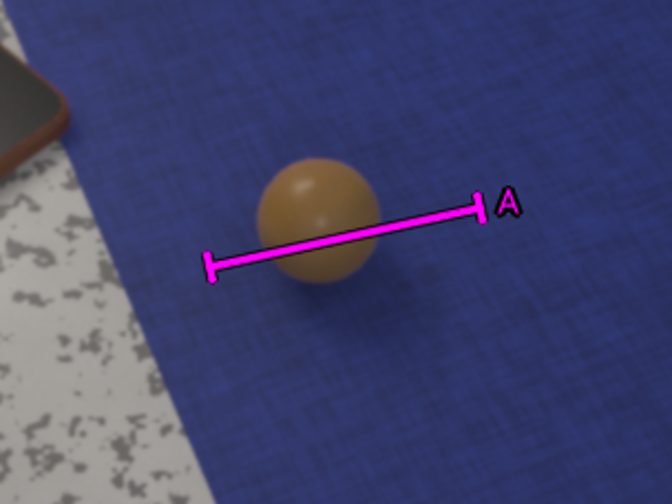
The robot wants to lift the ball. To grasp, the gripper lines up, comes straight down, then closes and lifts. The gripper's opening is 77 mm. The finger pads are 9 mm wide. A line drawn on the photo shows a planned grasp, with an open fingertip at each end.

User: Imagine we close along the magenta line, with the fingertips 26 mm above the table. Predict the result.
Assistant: It slips out as the fingers close.
